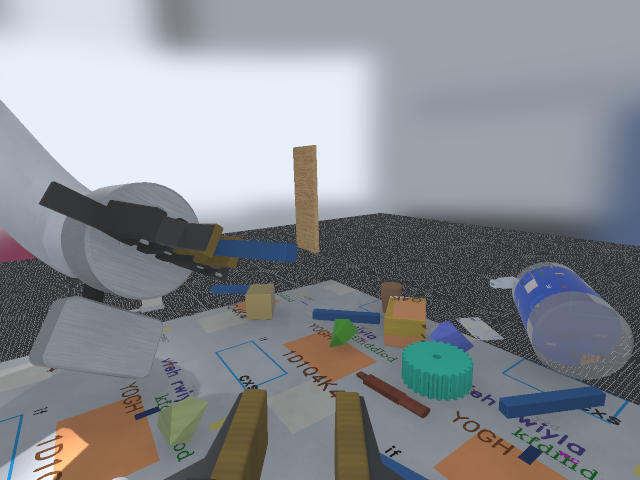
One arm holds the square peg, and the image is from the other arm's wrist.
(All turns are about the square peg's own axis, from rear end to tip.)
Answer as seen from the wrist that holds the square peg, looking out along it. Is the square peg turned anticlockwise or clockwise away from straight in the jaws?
clockwise
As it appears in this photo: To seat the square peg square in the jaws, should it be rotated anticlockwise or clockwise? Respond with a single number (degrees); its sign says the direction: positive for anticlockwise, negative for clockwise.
-19
